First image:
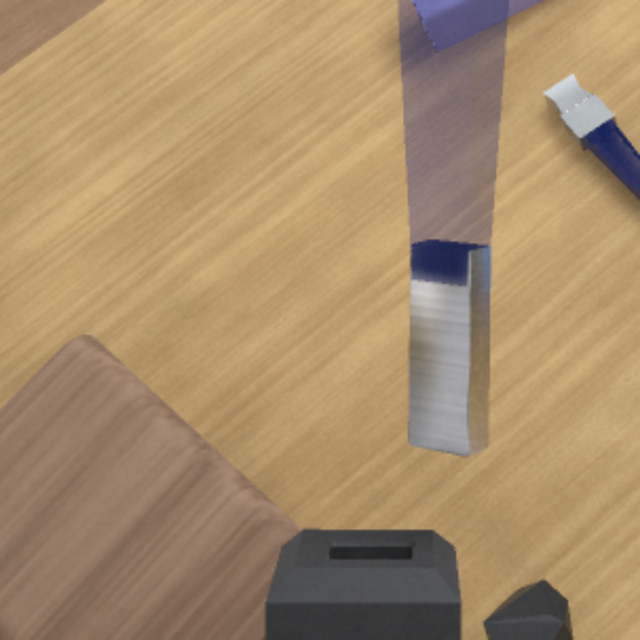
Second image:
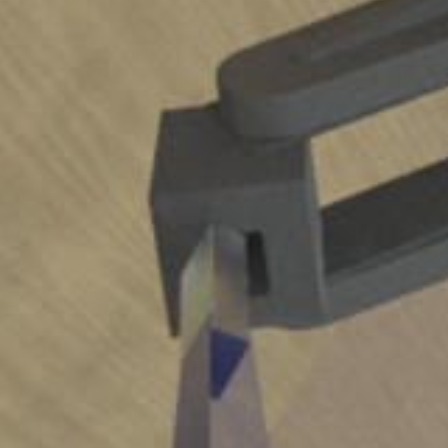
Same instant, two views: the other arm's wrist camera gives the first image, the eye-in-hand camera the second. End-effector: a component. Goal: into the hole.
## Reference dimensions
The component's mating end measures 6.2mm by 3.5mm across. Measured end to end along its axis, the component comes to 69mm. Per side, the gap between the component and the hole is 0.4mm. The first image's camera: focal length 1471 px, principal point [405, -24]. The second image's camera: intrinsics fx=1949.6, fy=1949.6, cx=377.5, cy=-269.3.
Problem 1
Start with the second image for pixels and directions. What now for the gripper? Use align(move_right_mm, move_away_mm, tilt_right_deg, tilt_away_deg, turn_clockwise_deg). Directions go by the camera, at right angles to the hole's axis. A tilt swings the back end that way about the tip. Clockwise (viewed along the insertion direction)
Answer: align(2.9, 6.1, -3, 1, -34)
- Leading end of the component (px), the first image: [448, 446]
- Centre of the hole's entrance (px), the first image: [371, 550]
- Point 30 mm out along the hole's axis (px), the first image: [371, 189]
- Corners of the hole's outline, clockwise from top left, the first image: [330, 542], [412, 542], [412, 558], [327, 558]
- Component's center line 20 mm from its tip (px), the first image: [450, 212]
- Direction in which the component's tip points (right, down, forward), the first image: [-0.01, 1.00, -0.03]
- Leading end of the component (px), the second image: [213, 255]
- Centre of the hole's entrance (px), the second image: [243, 267]
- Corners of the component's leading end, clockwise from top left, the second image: [210, 220], [245, 234], [215, 289], [180, 275]
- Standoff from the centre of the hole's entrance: 8.1 mm
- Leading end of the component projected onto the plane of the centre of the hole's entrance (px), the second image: [216, 208]
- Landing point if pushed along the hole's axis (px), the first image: [448, 544]

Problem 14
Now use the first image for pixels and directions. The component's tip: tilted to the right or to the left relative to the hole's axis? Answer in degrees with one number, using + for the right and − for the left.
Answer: -0.7
